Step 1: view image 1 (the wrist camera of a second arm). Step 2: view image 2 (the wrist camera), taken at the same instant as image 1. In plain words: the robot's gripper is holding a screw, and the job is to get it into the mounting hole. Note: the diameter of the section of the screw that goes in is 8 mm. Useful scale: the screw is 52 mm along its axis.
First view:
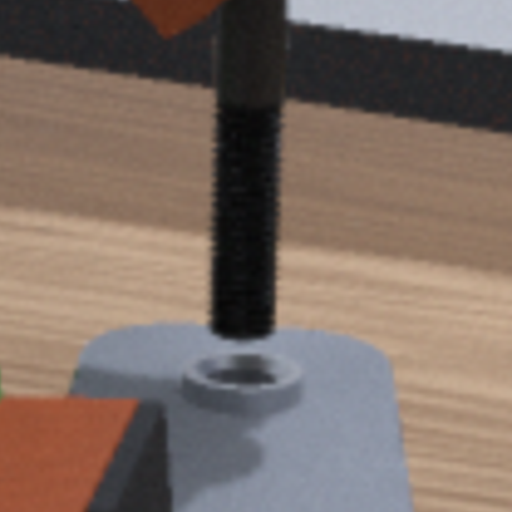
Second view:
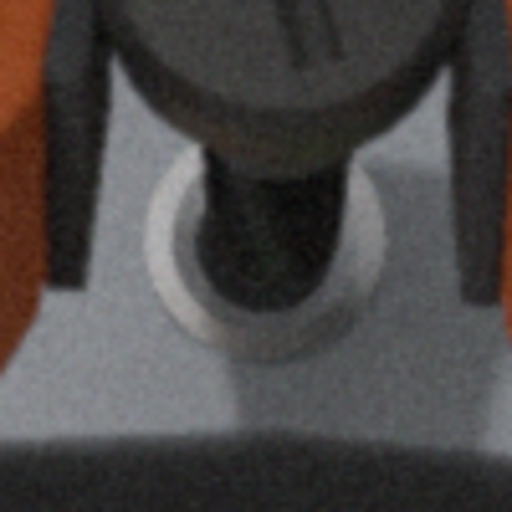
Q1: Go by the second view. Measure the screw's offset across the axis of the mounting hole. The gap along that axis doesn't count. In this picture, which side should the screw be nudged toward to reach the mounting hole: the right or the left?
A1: It should be nudged toward the left.
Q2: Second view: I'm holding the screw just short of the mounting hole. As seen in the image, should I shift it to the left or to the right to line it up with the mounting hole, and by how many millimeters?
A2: To the left, 0.7 mm
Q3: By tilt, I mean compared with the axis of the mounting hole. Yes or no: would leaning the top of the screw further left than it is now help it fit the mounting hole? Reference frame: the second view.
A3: yes
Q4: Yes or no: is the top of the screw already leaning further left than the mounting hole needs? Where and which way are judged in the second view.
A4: no
